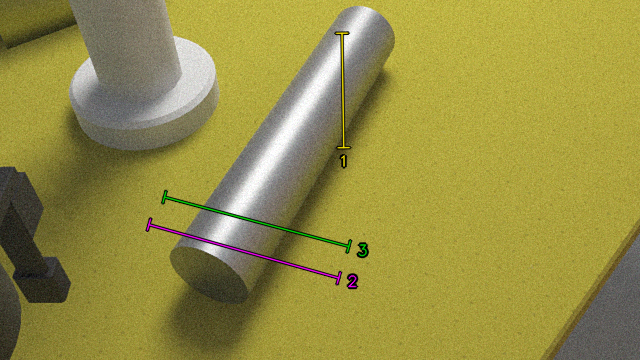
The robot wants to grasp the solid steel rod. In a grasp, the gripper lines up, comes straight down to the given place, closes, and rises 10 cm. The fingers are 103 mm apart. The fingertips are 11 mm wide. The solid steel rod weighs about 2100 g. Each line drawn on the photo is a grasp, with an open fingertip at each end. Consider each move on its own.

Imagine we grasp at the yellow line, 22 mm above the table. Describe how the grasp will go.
A finger hits the solid steel rod on the way in.

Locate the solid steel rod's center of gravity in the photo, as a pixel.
[298, 136]

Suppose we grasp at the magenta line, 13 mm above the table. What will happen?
It swings in the fingers, since they grip too far from its center of mass.
